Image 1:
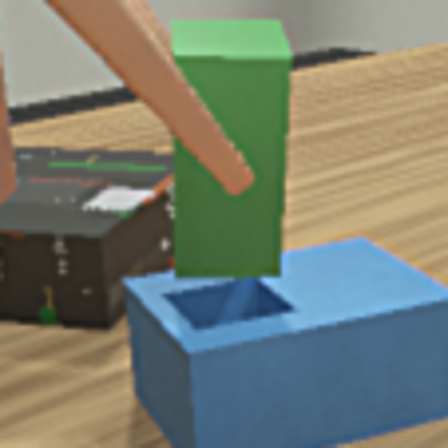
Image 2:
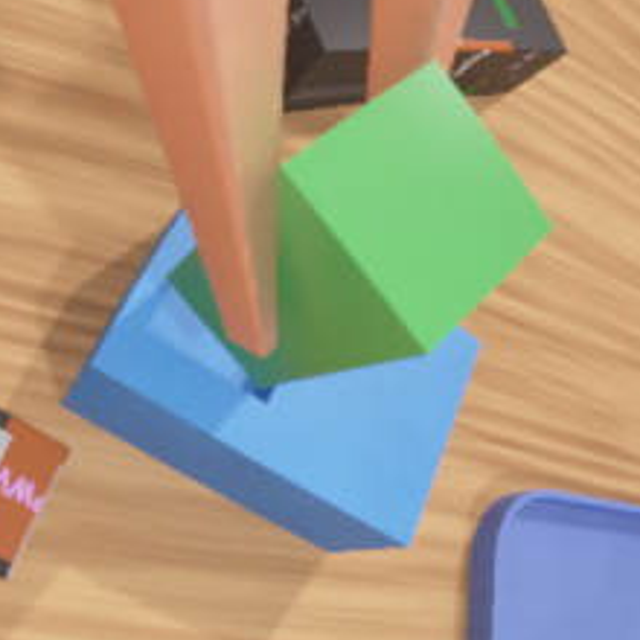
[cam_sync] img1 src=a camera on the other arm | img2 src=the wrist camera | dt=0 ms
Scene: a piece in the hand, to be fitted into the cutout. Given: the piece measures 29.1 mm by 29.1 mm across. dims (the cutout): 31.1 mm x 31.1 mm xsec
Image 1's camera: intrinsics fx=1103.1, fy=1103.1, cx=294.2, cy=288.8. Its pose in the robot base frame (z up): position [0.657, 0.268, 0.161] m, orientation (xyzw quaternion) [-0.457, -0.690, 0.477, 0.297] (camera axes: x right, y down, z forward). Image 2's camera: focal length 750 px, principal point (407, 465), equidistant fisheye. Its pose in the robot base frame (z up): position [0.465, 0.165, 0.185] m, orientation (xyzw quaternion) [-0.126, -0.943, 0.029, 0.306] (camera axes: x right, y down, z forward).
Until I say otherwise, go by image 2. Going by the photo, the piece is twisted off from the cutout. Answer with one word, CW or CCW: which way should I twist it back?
CCW
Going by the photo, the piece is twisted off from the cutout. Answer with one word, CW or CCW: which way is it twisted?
CW
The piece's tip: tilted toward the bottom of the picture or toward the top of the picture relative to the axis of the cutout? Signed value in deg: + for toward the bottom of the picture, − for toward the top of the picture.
-9.4
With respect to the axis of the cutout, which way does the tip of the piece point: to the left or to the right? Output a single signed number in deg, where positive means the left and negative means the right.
-4.0
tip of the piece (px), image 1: (225, 253)
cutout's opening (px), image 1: (228, 302)
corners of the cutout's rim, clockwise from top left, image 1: (160, 294), (256, 276), (298, 310), (196, 331)
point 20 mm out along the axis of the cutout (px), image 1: (224, 237)
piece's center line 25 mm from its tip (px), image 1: (226, 173)
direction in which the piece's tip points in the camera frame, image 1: [-0.05, 0.86, 0.51]
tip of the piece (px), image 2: (264, 287)
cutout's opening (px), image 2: (237, 309)
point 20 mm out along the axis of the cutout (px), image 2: (276, 278)
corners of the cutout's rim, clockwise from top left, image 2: (210, 219), (320, 293), (267, 404), (145, 330)
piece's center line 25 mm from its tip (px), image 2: (312, 260)
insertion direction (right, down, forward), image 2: [-0.57, 0.13, 0.81]
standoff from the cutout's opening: 16 mm
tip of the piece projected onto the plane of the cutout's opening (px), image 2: (235, 311)
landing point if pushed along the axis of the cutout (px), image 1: (227, 303)
